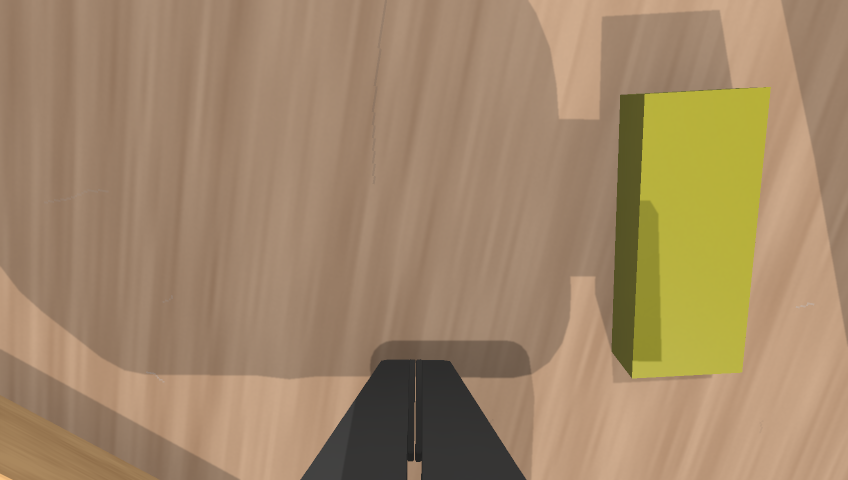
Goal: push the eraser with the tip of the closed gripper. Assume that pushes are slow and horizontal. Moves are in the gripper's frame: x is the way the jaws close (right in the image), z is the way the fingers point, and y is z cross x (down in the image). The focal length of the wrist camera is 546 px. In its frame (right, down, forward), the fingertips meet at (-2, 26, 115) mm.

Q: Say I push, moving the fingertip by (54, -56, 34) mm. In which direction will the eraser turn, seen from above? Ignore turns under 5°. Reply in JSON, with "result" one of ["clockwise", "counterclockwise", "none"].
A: {"result": "clockwise"}
